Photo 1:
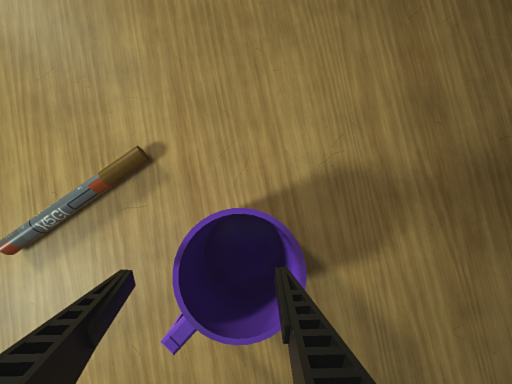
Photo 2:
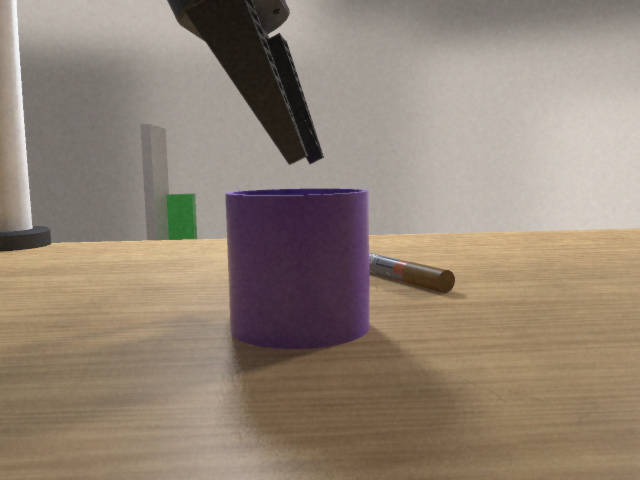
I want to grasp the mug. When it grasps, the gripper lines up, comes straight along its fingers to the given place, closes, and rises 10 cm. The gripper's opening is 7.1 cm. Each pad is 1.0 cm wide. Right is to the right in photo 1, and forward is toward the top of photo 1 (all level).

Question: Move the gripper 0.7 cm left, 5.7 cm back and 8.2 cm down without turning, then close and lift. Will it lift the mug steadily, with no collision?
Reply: No

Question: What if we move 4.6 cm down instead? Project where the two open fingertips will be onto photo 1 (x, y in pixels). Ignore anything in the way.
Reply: (167, 258) and (268, 256)

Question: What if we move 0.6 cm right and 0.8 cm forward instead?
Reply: (147, 260) and (286, 258)

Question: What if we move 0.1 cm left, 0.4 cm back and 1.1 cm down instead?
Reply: (143, 278) and (271, 276)

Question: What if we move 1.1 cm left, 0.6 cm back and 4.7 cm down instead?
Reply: (151, 267) and (252, 265)
